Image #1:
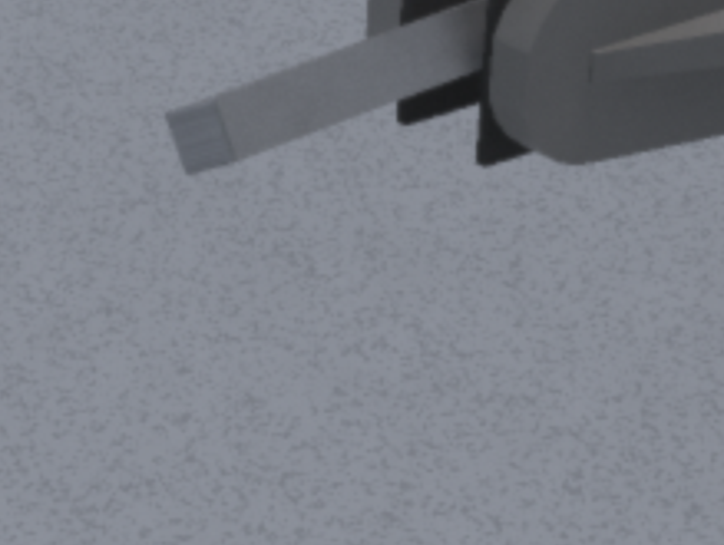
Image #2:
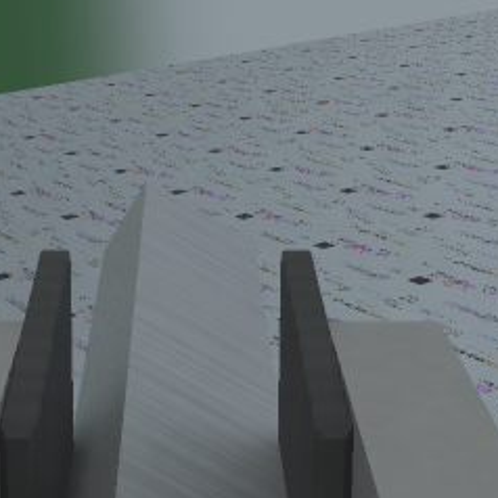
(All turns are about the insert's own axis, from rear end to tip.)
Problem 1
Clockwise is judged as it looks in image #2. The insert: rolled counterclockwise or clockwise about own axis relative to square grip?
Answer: Clockwise
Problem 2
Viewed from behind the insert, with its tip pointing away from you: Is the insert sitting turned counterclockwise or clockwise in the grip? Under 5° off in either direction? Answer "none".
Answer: Clockwise
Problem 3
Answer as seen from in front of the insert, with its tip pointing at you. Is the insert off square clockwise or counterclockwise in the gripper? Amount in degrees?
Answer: 30° counterclockwise
